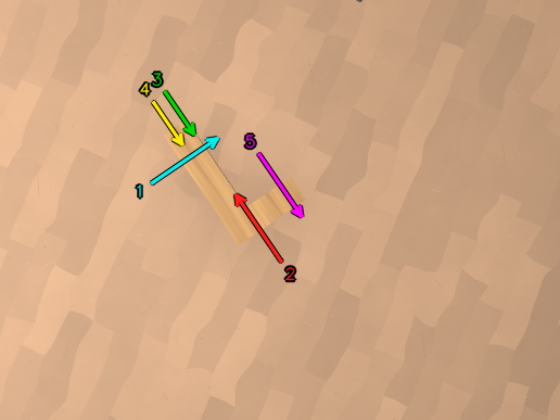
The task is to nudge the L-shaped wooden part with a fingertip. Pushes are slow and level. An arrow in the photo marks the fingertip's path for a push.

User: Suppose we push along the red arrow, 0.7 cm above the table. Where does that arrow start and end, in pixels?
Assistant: From (281, 261) to (236, 195)

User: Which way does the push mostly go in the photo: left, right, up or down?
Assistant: up

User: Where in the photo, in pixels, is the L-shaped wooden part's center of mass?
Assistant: (232, 189)

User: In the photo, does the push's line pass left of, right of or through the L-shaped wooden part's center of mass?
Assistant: Through it

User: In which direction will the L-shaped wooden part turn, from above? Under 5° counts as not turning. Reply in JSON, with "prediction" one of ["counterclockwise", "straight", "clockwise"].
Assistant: {"prediction": "straight"}
